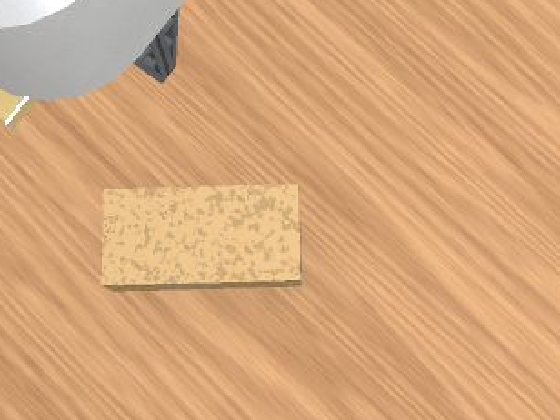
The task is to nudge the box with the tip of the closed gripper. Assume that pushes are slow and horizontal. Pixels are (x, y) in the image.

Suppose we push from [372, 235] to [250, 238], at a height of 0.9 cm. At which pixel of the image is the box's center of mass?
[204, 238]

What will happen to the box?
It slides along with almost no turn.
